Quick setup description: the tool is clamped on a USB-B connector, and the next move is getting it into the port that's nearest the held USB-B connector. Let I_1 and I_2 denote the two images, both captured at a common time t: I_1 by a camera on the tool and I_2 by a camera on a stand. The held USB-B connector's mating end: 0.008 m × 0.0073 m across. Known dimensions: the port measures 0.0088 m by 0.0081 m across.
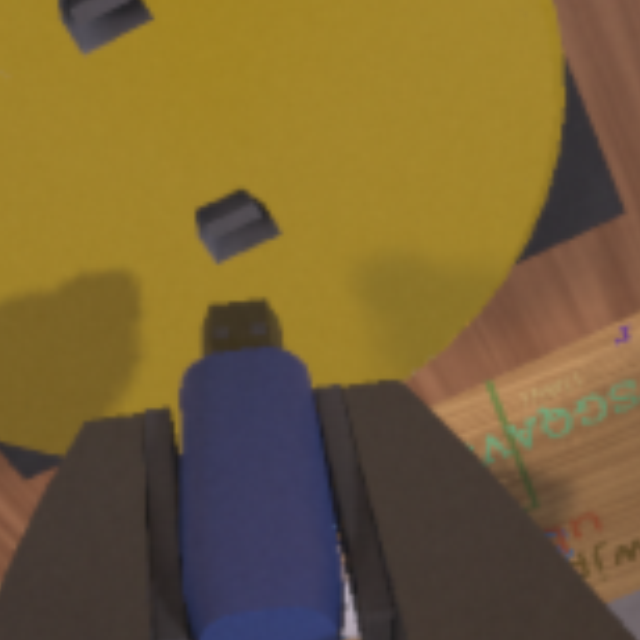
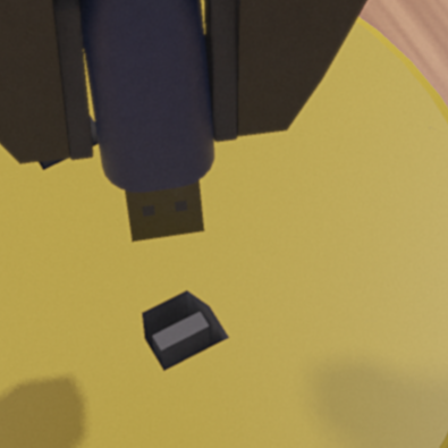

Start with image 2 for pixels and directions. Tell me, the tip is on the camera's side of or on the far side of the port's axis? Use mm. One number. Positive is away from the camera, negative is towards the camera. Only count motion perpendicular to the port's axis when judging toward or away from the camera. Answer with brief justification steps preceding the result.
Image 2: tip at (164, 210), port at (180, 327)
Image 1: tip at (241, 330), port at (234, 224)
Let g be the gap along the axis, d the offset away from image 2's camera, and s the offset to the right in image 2
s ≈ -0.9 mm
In image 2 it looks 12.8 mm out along the axis: 0.46 g + 0.89 d = 12.8
In image 1 it looks 10.7 mm out along the axis: 0.54 g - 0.84 d + 0.06 s = 10.7
Solving: g = 23.4 mm, d = 2.3 mm
Answer: +2.3

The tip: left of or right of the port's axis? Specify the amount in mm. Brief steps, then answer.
Tip at (164, 210), port at (180, 327)
Gap along the axis ≈ 23.6 mm
Pushed straight in, it lands at (171, 311)
Its miss has a component of 7.5 px left
Scale that way ≈ 8.5 px/mm
Offset = 7.5 / 8.5 = 0.9 mm
Answer: left, 0.9 mm

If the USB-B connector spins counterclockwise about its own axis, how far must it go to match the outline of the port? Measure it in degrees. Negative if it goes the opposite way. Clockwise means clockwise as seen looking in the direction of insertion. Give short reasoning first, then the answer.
Across its tip, its midline runs from (128, 216) to (200, 205)
Matched to the port, that would run from (132, 226) to (196, 195)
So it's rolled about 21° clockwise
Answer: +21

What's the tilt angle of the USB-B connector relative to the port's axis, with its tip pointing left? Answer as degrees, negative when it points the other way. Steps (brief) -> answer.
Tip at (164, 210)
30 mm back along its center line: (143, 40)
If it were straight, that would be at (153, 59)
The difference has a component of 8.5 px left
At about 10.04 px/mm, that's 8.5 / 10.04 = 0.8 mm
Its back end leans asin(0.8 / 30) = 2° that way, so its tip points right
Answer: -2

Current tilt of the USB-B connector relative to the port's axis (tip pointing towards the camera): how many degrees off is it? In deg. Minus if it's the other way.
+5

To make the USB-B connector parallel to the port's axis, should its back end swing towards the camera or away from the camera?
towards
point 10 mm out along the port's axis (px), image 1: (240, 272)
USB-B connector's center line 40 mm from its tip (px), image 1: (267, 617)
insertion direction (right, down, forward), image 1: [-0.11, -0.51, 0.85]
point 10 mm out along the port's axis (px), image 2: (177, 287)
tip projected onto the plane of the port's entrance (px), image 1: (225, 208)

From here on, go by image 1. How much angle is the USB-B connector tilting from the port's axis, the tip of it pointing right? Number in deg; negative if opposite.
+1

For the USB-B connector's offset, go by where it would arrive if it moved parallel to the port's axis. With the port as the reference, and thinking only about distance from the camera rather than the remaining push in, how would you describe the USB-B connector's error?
Closer to the camera than the target

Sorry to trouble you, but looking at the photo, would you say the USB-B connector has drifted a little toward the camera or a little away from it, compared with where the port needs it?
toward
